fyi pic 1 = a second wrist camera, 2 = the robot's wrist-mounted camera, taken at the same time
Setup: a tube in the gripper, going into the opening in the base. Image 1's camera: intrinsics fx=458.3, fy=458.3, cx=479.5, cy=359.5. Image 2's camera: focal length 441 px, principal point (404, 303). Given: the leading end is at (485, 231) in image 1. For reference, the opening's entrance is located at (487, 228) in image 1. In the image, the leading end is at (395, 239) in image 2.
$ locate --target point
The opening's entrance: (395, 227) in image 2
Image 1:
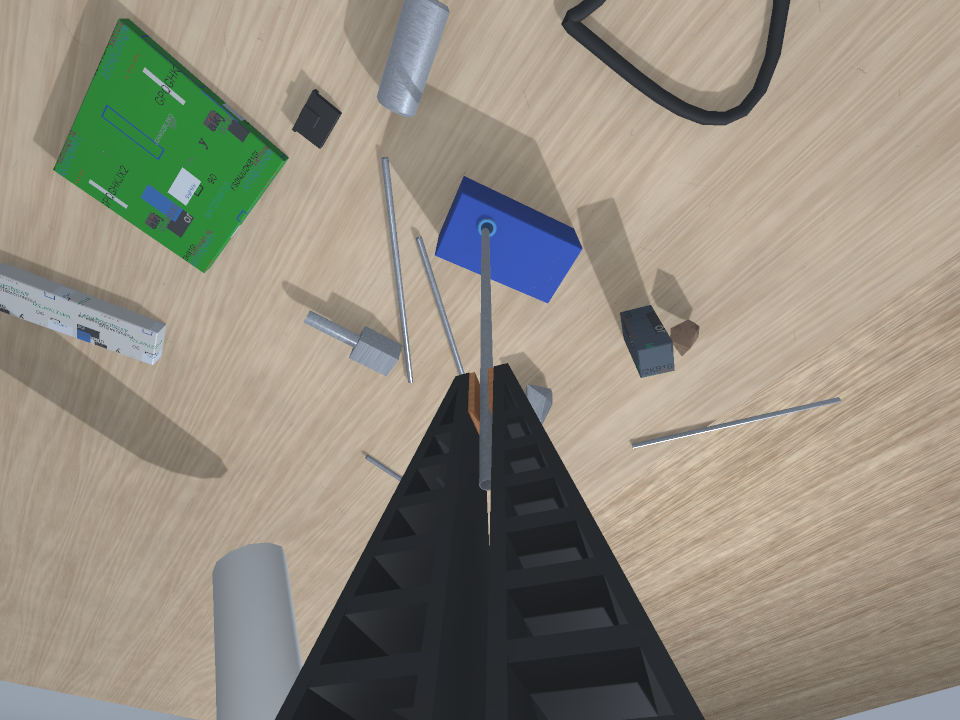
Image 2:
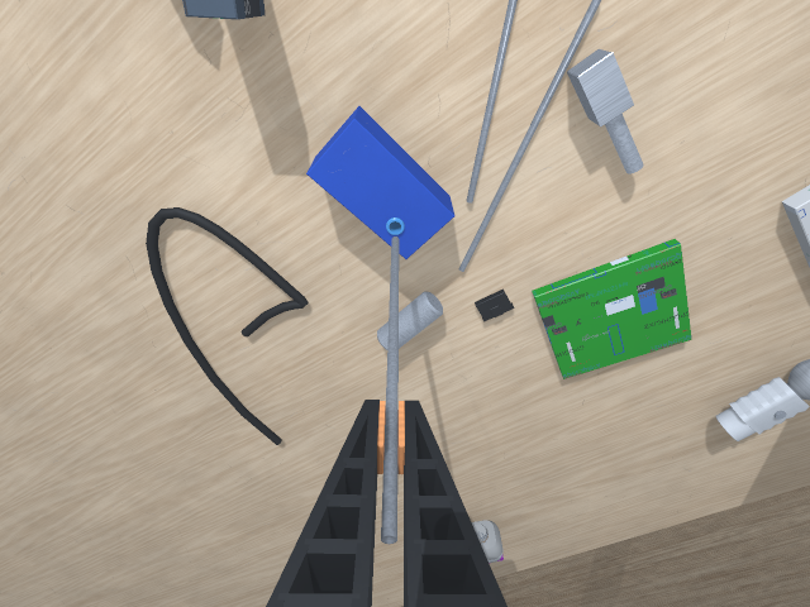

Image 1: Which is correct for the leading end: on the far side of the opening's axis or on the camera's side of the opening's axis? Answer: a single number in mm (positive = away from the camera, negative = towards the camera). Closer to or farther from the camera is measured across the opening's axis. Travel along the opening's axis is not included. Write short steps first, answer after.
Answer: Image 1: leading end at (485, 231), opening at (487, 228)
Image 2: leading end at (395, 239), opening at (395, 227)
Let g be the gap along the axis, d the offset away from image 1's camera, and s the offset to the right in image 1
s ≈ -0.9 mm
In image 1 it looks 1.8 mm out along the axis: 0.35 g + 0.94 d = 1.8
In image 2 it looks 6.9 mm out along the axis: 0.43 g - 0.87 d - 0.26 s = 6.9
Solving: g = 11.1 mm, d = -2.2 mm
Final answer: -2.2
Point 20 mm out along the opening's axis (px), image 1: (487, 242)
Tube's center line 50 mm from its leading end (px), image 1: (485, 273)
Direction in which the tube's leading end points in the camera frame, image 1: [0.01, -0.60, 0.80]
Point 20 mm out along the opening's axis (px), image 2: (394, 243)
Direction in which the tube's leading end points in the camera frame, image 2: [-0.01, -0.57, 0.82]
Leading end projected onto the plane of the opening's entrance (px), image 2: (395, 231)
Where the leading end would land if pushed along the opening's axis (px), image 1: (485, 224)
